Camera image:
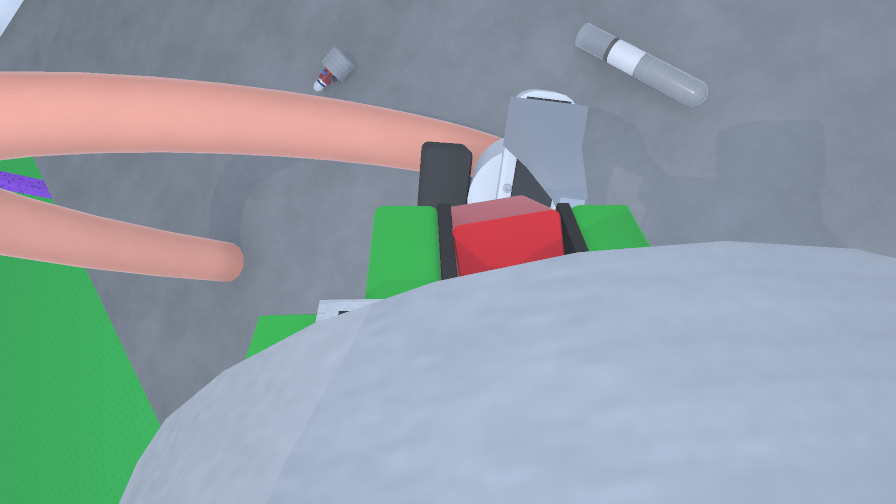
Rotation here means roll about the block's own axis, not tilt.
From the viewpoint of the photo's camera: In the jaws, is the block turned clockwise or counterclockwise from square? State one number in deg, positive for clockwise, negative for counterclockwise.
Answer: -9

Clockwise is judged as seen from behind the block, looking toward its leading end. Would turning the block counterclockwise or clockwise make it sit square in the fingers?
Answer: Clockwise
